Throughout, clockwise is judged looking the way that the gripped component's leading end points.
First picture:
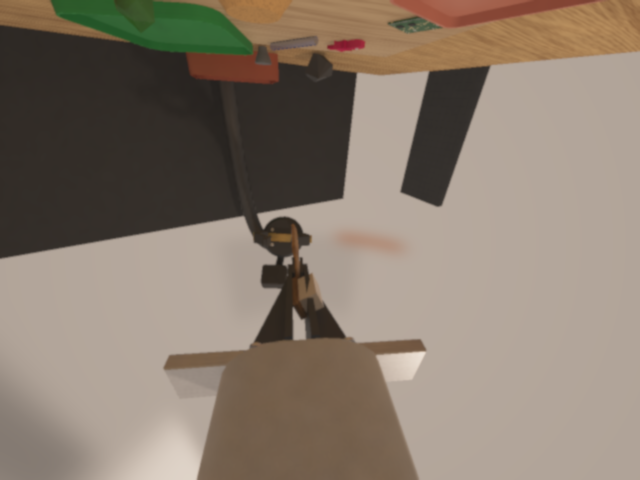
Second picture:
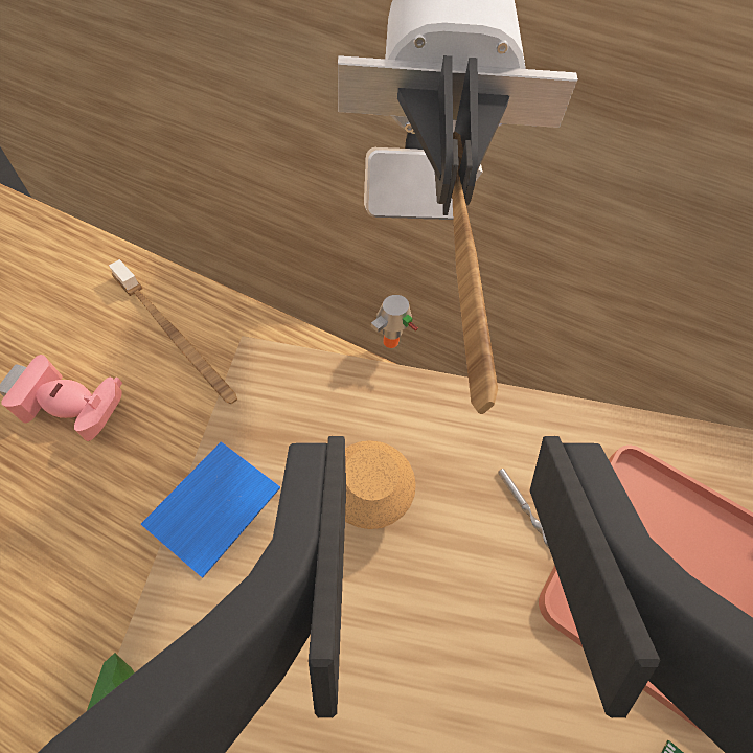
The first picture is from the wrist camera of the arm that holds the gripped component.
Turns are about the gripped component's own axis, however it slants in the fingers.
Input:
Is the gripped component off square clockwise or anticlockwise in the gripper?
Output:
Anticlockwise
